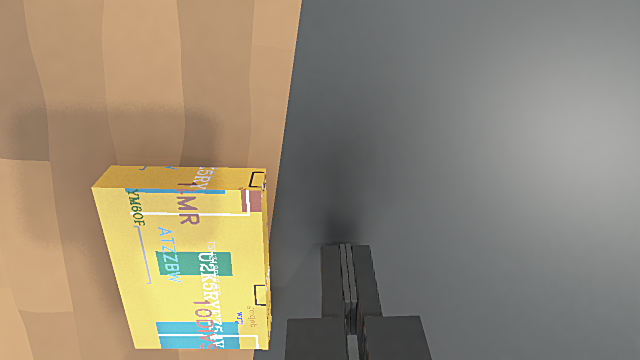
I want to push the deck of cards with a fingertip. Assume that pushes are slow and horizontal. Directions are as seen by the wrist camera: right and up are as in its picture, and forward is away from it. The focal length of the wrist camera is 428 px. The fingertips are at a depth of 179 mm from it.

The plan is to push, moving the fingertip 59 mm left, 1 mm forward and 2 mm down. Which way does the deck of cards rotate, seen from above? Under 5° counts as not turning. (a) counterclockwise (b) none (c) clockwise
b
